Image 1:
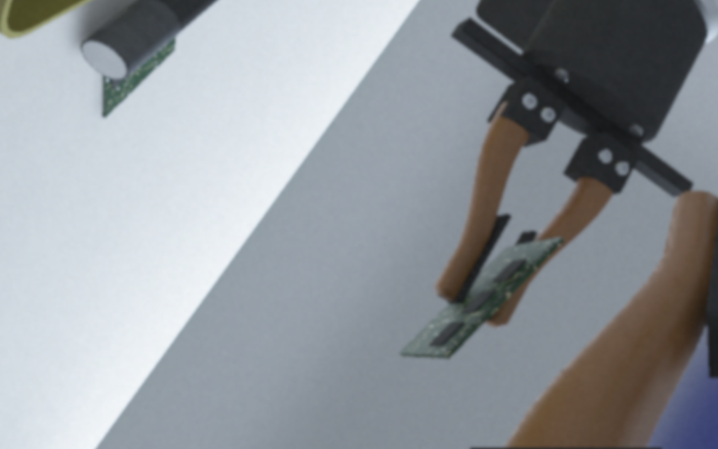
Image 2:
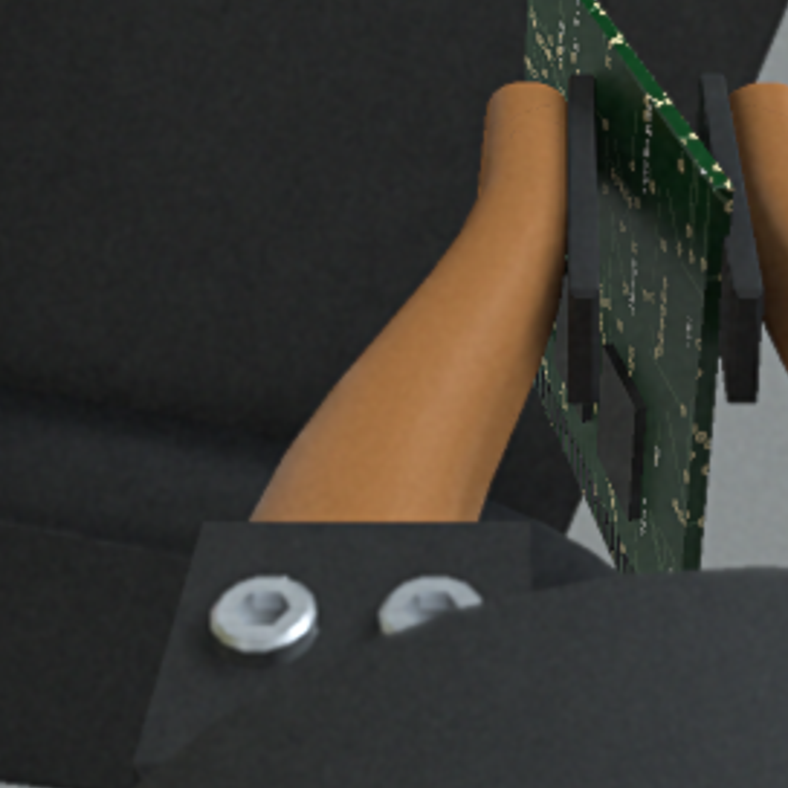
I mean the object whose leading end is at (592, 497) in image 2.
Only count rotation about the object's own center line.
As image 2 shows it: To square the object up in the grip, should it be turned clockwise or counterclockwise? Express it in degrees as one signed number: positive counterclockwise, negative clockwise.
-16

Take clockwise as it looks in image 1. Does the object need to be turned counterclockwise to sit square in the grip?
yes

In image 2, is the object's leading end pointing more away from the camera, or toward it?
away

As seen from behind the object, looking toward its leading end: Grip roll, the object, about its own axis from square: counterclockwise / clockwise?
counterclockwise

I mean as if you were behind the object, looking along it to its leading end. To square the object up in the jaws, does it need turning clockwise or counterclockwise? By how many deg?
16° clockwise

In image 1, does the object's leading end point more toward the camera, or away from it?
toward
